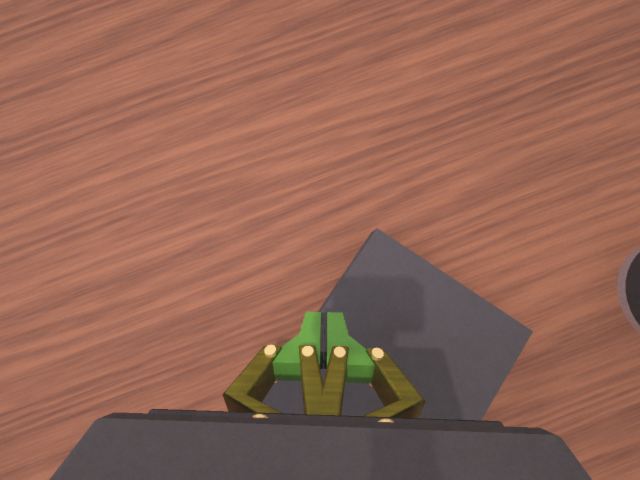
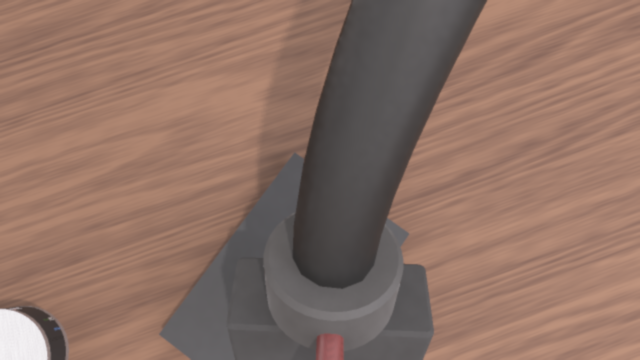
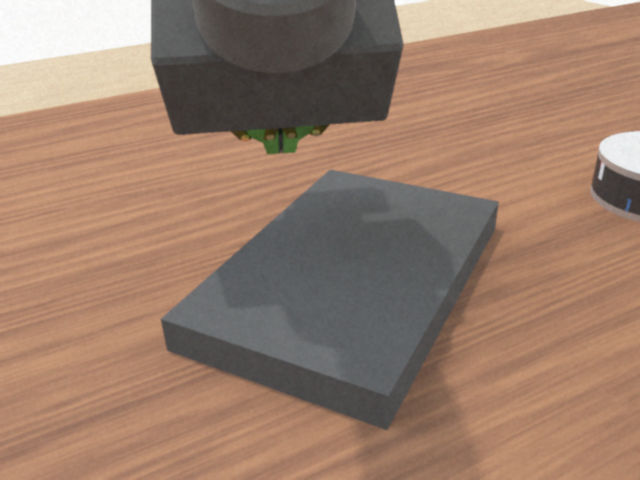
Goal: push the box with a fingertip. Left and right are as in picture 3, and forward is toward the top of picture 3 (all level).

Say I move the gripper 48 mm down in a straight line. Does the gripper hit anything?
Yes
